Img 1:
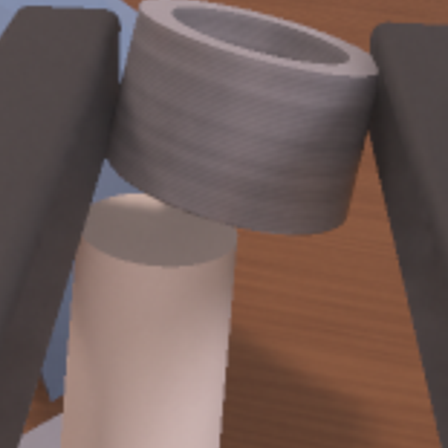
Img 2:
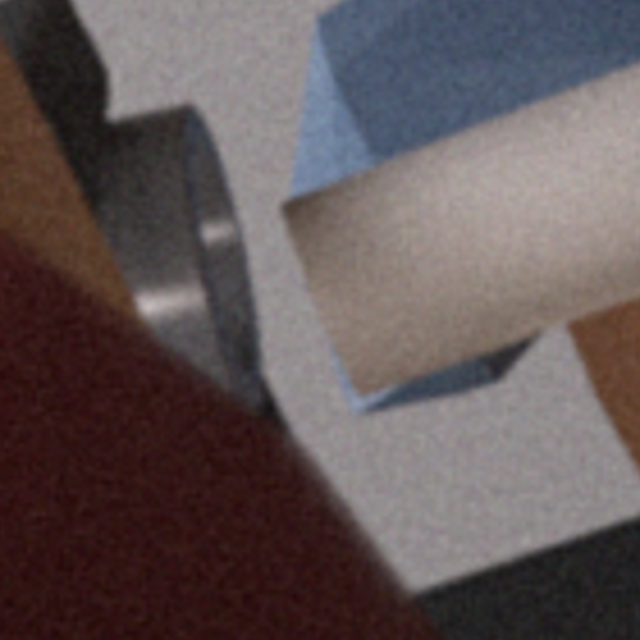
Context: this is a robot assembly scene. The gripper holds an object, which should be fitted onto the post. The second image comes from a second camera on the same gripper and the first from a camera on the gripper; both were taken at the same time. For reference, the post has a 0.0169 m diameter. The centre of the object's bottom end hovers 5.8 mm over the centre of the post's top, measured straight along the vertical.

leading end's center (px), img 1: [224, 181]
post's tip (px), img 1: [157, 227]
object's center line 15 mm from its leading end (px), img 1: [258, 41]
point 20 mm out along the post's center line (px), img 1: [173, 41]
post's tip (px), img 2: [320, 298]
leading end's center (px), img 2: [225, 253]
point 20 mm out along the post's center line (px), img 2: [102, 380]
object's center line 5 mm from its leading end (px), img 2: [167, 264]
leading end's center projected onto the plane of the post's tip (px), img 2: [289, 229]
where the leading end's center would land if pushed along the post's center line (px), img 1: [219, 235]

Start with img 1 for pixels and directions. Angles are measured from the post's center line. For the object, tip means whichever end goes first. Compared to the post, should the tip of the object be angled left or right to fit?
Right.

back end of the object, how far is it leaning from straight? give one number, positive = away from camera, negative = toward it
+5°

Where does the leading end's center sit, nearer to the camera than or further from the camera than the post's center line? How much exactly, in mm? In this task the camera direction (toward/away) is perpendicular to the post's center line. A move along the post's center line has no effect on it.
nearer, 0.3 mm

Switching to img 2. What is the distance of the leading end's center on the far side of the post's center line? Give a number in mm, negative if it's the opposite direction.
-2.6

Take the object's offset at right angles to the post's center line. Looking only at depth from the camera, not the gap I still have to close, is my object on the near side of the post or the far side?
It's on the near side.
